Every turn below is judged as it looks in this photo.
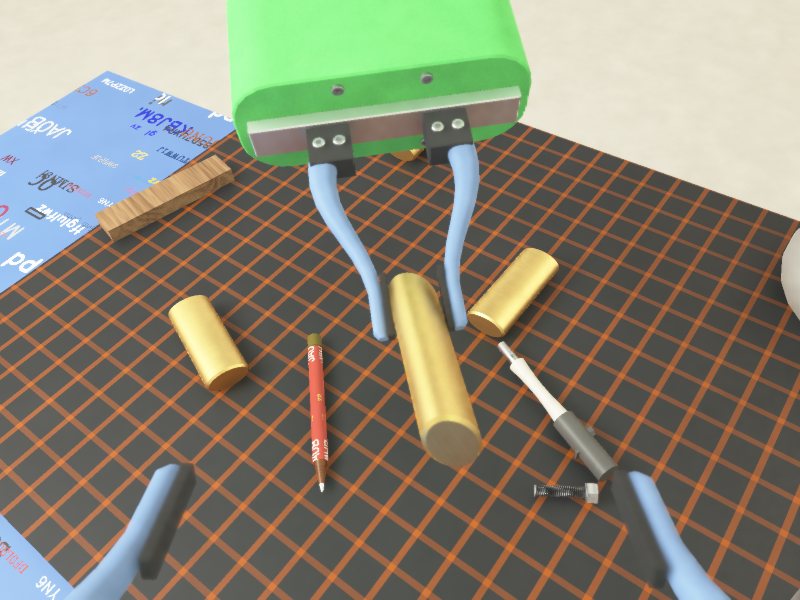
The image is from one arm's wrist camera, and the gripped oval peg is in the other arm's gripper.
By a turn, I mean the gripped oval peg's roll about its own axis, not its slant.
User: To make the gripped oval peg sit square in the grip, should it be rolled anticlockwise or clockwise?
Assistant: clockwise
